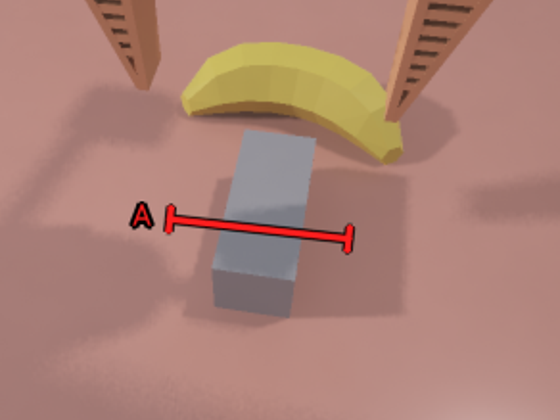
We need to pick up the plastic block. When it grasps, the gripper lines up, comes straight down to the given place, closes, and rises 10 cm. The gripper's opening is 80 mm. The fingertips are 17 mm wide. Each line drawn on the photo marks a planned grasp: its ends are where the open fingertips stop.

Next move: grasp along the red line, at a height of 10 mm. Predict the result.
It's held firmly, and lifts cleanly.
